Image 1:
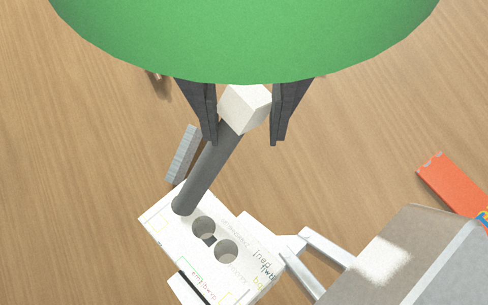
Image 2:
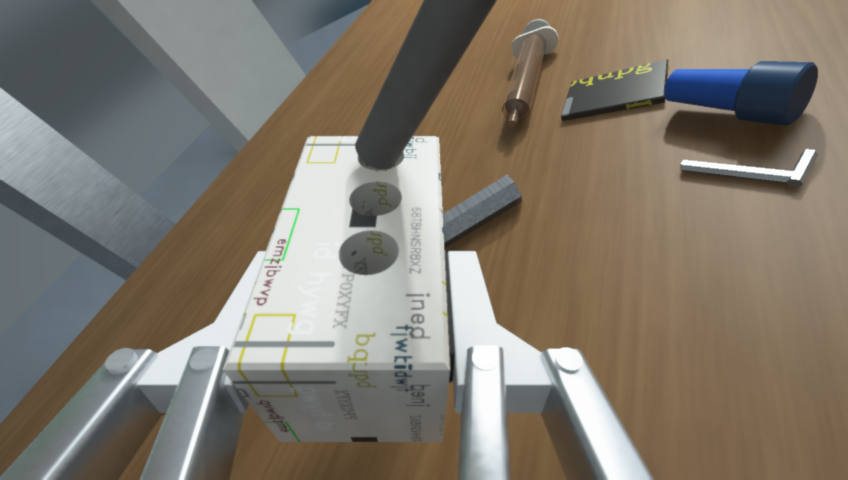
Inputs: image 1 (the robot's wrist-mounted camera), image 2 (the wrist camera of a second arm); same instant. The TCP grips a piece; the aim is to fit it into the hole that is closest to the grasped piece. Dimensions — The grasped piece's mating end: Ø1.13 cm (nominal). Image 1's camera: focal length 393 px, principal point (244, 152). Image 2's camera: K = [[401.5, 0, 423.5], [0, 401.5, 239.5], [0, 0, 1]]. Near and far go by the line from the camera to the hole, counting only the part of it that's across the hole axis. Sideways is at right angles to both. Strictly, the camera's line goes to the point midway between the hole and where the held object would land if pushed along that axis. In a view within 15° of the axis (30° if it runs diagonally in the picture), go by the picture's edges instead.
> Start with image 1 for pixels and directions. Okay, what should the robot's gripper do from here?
Swing the piece's back end 28.2° left, pivoting on its leading end. Shift the piece 2.4 mm to the far side. Then slide it straight in.
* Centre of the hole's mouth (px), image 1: (182, 204)
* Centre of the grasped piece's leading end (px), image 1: (183, 206)
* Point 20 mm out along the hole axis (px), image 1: (176, 189)
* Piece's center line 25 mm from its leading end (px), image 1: (200, 179)
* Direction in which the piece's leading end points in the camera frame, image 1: [-0.42, 0.60, 0.68]
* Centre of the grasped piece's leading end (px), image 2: (376, 152)
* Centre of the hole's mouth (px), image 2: (380, 156)
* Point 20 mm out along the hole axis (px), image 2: (374, 81)
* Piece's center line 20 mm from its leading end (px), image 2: (410, 89)
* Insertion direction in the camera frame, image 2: [0.00, 0.69, 0.72]
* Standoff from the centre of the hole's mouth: 2.8 mm
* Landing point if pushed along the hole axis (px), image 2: (377, 161)
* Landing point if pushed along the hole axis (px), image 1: (184, 208)

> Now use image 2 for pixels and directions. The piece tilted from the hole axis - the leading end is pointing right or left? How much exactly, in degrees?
25.8° left

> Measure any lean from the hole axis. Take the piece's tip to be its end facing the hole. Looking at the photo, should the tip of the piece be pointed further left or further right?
It should be pointed further right.
